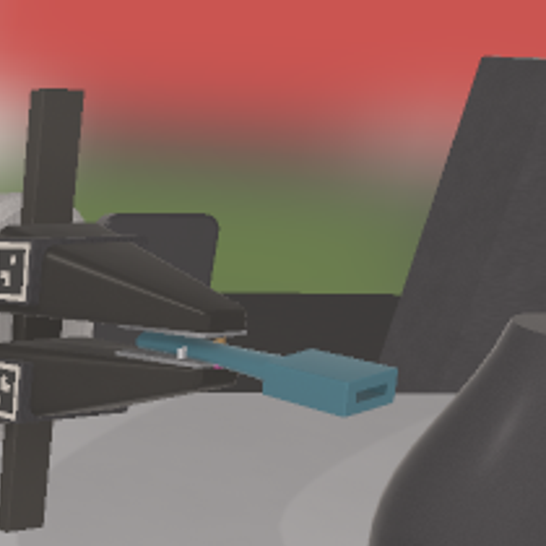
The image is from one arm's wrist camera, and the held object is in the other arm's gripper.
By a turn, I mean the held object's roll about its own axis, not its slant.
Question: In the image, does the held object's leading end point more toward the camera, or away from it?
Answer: Toward

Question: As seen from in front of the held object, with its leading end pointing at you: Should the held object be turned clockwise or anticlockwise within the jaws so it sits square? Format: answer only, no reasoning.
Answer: Clockwise

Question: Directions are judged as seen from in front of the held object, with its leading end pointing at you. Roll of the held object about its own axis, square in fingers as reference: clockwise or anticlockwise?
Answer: Anticlockwise

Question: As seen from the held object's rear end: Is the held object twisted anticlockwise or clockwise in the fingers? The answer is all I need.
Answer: Clockwise
